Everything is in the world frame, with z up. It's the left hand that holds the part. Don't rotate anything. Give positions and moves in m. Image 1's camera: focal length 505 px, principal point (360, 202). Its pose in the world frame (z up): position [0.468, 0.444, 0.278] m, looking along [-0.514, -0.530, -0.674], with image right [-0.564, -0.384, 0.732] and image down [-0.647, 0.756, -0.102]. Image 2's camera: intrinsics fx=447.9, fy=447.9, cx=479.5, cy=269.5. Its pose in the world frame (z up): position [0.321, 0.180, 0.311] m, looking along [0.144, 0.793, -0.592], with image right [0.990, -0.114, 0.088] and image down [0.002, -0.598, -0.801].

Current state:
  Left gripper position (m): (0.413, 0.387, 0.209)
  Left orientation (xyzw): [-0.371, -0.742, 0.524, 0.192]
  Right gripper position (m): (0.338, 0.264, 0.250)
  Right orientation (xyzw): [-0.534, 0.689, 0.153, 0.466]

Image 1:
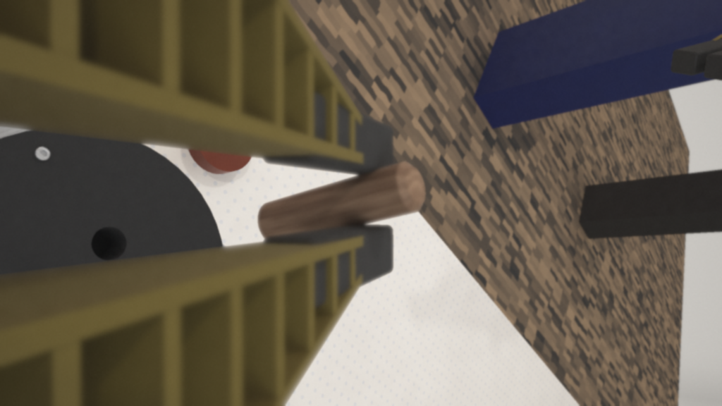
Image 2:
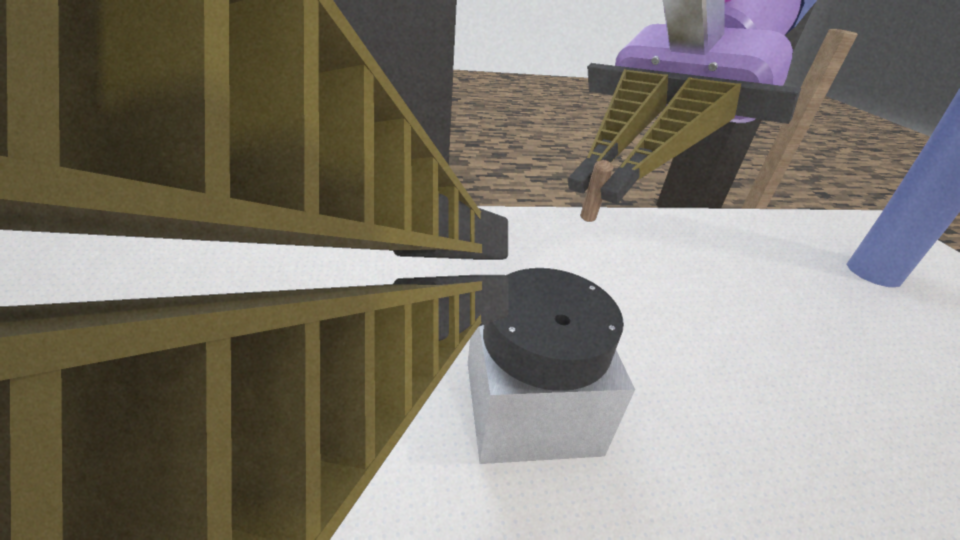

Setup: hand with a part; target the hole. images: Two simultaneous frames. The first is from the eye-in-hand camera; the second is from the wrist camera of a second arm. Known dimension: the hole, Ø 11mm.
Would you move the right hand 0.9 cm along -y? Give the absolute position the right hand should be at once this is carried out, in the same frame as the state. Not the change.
(0.338, 0.255, 0.250)

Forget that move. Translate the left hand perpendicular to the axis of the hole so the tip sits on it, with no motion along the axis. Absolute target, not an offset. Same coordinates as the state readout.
(0.415, 0.389, 0.209)
